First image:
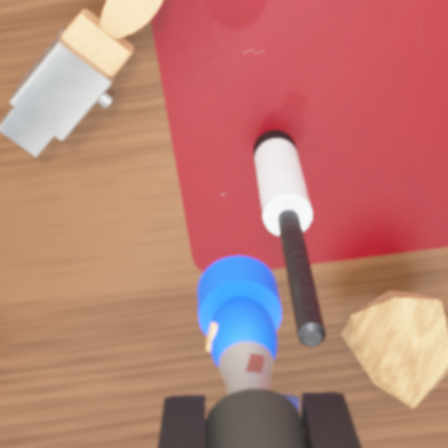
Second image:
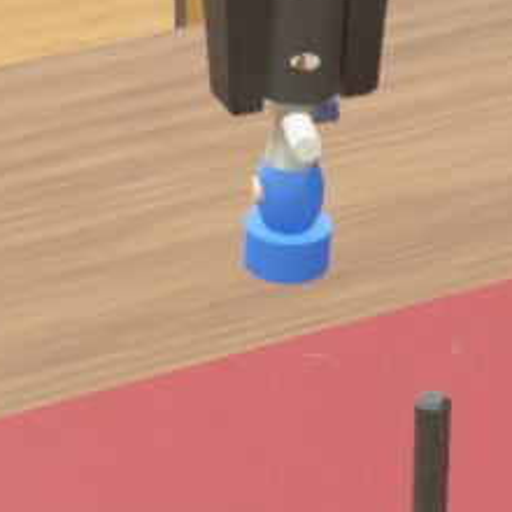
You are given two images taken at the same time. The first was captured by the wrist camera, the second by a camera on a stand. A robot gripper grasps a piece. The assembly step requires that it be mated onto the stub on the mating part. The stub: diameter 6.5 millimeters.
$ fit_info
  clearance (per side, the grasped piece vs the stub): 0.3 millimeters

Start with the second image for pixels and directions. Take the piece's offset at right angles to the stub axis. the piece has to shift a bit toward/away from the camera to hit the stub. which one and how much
toward, 15.9 mm
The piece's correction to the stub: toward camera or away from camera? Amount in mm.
Toward camera, 15.9 mm.
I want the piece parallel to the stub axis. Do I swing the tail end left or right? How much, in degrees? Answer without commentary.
left, 2.1°
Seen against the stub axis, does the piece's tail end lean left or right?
right
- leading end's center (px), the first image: (237,288)
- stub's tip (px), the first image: (312,338)
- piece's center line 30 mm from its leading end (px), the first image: (250,399)
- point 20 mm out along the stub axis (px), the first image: (324,400)
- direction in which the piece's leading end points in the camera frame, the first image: [-0.03, -0.39, 0.92]
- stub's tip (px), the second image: (433,395)
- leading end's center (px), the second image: (286,264)
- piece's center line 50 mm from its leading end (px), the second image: (299,11)
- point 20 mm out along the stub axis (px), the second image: (436,298)
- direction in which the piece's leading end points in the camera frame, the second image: [-0.13, 0.85, 0.51]
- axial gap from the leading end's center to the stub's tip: 17.4 mm
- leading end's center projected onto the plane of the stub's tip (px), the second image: (285,348)
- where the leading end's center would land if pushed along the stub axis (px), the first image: (233,241)
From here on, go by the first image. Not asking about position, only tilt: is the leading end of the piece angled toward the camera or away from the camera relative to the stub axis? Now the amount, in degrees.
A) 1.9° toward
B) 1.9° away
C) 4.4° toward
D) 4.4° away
A
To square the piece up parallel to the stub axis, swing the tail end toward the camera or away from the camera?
toward
